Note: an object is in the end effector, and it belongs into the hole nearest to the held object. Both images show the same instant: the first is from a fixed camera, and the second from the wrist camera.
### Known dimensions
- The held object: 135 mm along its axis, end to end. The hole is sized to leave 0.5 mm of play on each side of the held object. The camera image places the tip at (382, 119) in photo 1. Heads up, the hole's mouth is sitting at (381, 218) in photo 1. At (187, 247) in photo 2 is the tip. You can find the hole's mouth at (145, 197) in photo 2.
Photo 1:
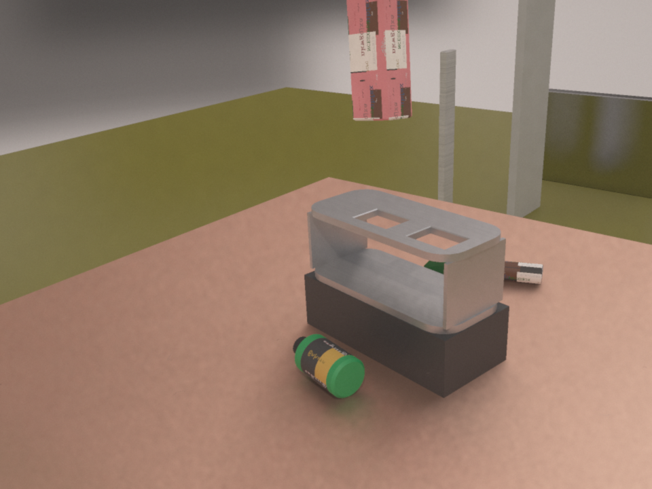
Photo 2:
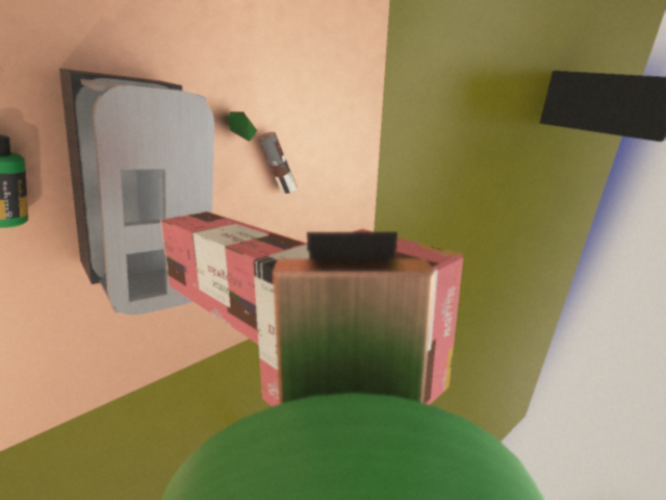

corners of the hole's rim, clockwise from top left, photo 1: (353, 217), (377, 208), (410, 219), (386, 228)
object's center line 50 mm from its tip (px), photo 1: (379, 45)
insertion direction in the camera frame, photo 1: [0.05, 0.92, 0.39]
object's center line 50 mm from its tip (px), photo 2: (243, 273)
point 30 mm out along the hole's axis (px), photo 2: (160, 212)
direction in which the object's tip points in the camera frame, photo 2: [-0.71, -0.22, 0.67]
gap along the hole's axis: 76 mm
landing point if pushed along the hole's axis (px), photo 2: (143, 203)
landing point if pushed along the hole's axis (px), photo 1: (383, 220)
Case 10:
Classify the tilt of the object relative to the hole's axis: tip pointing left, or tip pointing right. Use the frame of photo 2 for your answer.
left
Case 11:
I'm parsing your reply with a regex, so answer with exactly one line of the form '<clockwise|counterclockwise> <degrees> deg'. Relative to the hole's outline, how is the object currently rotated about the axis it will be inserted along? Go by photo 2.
counterclockwise 3 deg
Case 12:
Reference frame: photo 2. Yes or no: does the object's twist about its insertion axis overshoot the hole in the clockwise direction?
No
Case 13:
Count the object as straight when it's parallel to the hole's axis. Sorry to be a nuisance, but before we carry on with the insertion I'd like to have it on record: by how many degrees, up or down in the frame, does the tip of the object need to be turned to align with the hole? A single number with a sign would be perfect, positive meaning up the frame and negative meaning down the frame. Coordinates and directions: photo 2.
+7°
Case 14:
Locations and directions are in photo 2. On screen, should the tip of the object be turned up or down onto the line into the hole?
up
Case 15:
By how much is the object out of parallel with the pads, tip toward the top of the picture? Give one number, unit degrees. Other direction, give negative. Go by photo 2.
0
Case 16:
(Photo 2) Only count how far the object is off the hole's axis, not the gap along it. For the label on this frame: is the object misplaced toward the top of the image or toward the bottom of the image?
Bottom
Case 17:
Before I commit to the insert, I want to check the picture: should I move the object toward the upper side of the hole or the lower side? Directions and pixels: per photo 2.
Move it toward the upper side in the picture.
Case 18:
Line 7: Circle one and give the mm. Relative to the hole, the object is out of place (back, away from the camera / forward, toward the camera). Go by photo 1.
Forward, toward the camera, 4 mm
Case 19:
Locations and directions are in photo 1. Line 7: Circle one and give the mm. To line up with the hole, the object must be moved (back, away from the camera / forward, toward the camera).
Back, away from the camera, 4 mm
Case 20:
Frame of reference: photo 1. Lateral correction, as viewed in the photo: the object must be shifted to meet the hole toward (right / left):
Left
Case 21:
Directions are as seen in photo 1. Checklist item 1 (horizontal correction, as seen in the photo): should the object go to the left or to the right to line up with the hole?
Left
